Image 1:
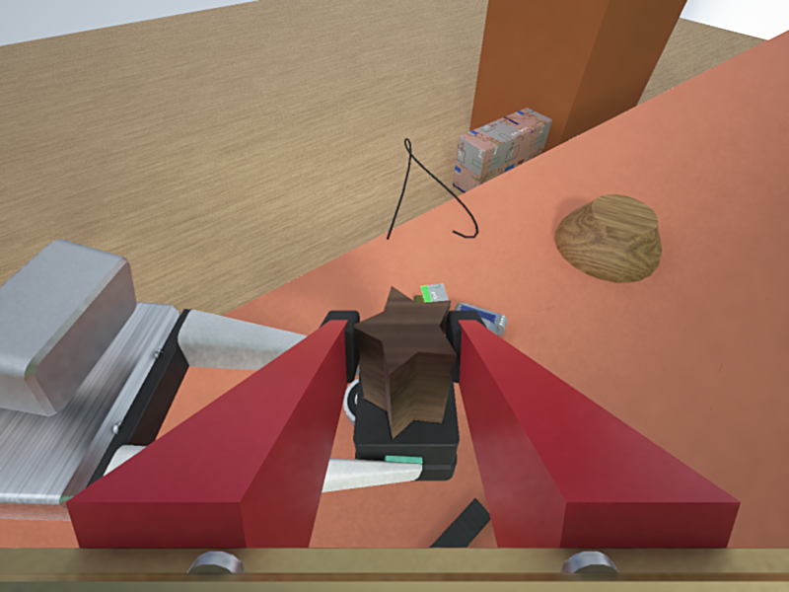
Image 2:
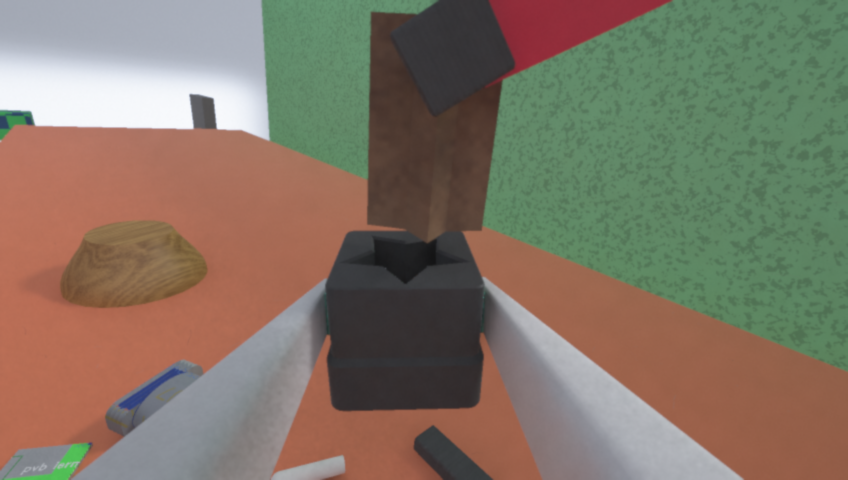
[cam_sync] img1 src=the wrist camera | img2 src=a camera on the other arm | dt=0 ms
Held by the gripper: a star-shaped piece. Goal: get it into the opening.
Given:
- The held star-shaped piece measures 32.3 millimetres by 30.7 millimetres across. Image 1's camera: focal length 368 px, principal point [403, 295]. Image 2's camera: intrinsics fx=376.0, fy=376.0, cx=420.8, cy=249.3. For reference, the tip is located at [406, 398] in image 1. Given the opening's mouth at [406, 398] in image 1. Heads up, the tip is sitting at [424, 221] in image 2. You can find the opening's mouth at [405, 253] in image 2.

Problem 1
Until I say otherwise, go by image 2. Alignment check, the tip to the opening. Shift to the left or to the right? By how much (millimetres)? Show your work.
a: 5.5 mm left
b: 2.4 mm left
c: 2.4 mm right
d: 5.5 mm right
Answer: Tip at [424, 221], opening at [405, 253]
Gap along the axis ≈ 10.1 mm
Pushed straight in, it lands at [423, 253]
Its miss has a component of 18.1 px to the right
Scale that way ≈ 3.3 px/mm
Offset = 18.1 / 3.3 = 5.5 mm
=> a
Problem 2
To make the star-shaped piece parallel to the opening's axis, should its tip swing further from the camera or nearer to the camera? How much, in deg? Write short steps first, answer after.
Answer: If it were straight, the star-shaped piece would be seen about 72° from end-on
It's seen about 72° from end-on
Its rear end leans 72 - 72 = 0°
=> 0 degrees
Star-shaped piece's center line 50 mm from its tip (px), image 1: [407, 327]
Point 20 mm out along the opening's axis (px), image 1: [406, 373]
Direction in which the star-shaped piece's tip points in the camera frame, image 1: [0.00, 0.64, 0.77]
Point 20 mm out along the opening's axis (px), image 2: [405, 188]
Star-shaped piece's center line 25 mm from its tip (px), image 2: [430, 133]
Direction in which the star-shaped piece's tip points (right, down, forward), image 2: [-0.07, 0.92, 0.38]
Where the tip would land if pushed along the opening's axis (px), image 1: [406, 409]
